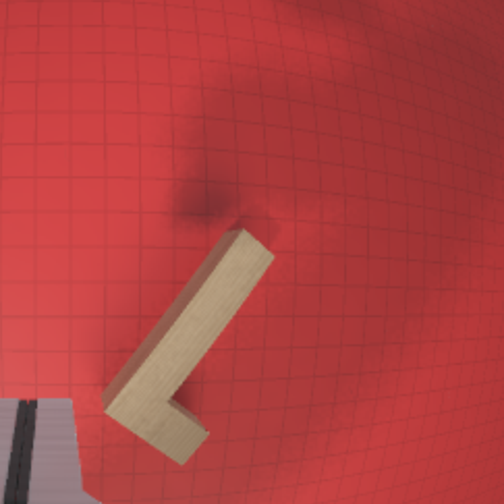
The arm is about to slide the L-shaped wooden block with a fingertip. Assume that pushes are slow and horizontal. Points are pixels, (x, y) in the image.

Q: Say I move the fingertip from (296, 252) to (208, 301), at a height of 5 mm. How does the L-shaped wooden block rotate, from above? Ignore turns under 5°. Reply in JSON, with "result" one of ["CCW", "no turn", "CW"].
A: {"result": "CCW"}
